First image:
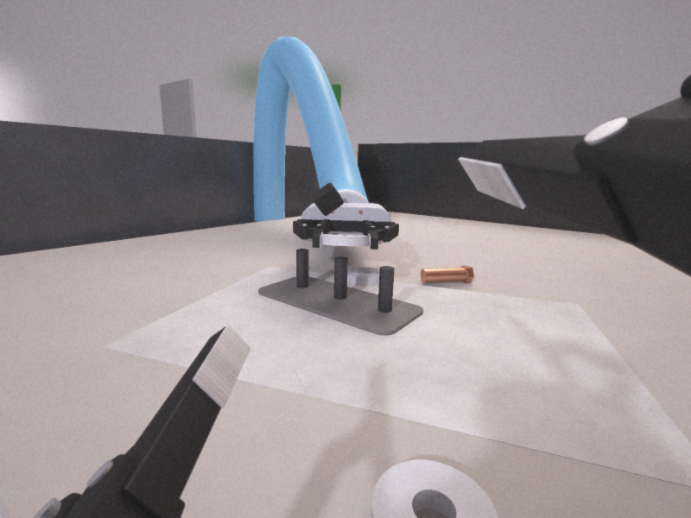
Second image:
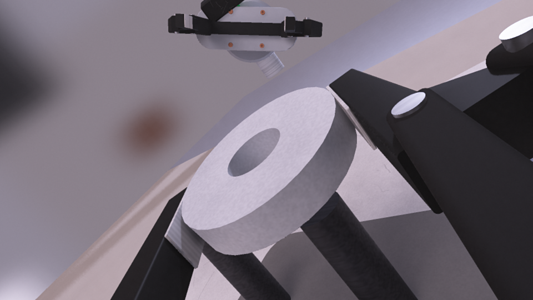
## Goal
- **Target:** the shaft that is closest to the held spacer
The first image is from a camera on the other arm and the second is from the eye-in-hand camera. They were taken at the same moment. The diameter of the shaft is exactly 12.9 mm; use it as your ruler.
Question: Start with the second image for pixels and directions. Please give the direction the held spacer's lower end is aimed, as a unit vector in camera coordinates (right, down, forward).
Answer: [0.60, 0.69, 0.40]

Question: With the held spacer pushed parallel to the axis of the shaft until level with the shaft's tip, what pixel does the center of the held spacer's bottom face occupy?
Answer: (306, 215)

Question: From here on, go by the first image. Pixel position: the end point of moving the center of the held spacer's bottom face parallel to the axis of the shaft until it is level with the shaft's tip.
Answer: (344, 258)

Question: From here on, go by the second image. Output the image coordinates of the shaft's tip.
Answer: (317, 208)

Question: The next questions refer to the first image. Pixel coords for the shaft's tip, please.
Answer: (341, 258)

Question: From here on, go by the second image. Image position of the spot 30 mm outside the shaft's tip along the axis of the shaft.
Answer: (244, 115)

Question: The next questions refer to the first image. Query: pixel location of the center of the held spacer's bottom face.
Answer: (345, 245)

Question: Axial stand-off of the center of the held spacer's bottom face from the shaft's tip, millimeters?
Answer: 13 mm

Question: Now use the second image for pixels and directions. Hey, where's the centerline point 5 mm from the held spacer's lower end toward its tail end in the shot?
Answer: (263, 163)

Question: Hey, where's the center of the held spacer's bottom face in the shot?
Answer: (276, 177)

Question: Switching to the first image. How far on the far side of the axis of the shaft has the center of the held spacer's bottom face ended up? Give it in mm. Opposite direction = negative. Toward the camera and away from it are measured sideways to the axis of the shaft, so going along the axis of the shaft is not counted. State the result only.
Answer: 0

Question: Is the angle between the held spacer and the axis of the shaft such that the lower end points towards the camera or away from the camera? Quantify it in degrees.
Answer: 10° towards

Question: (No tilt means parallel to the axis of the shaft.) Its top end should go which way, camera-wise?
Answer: Toward the camera.

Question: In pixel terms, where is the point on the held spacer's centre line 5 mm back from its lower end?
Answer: (345, 239)
